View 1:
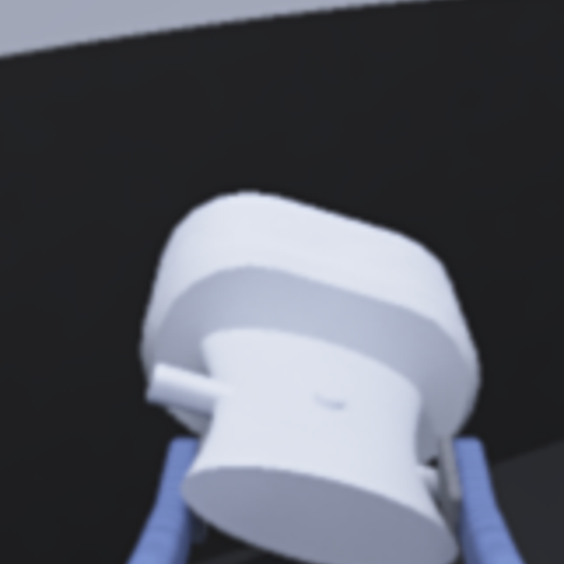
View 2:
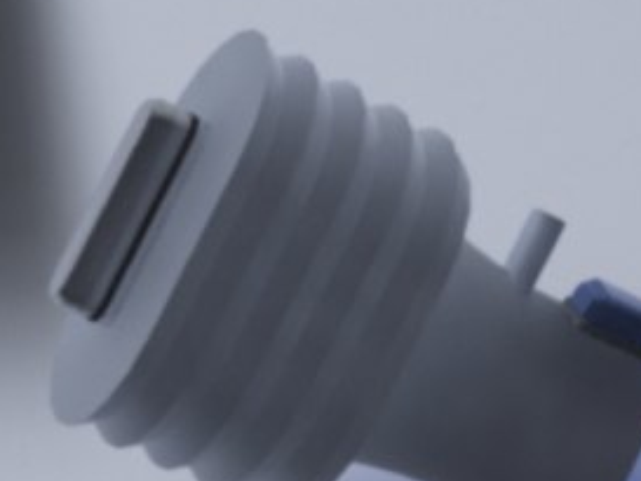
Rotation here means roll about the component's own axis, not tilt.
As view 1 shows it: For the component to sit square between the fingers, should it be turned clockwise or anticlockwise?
anticlockwise

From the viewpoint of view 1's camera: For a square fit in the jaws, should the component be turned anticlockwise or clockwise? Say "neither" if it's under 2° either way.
anticlockwise

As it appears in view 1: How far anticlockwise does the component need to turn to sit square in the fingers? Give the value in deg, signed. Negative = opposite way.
18.5

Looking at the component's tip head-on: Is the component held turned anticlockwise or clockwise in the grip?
anticlockwise
